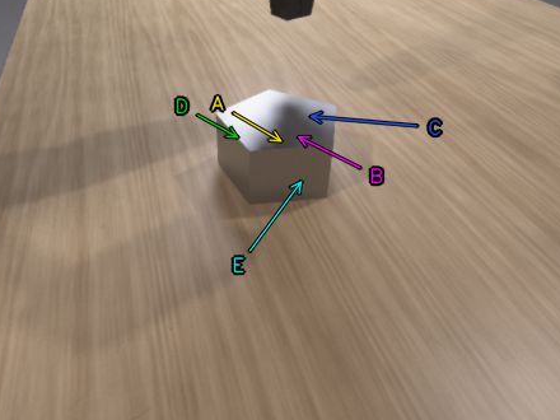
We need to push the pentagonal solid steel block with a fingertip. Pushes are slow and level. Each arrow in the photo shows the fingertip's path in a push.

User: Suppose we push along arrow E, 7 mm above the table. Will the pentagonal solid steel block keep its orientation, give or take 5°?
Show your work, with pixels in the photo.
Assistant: The push goes from [249, 251] to [301, 182].
In the photo, it goes mostly up.
The center of mass is at [279, 145]. Projected to the push's height, it's at [278, 159].
The push's line passes right of the center of mass.
Pushing up, right of the center of mass, turns it counterclockwise.
Answer: No.
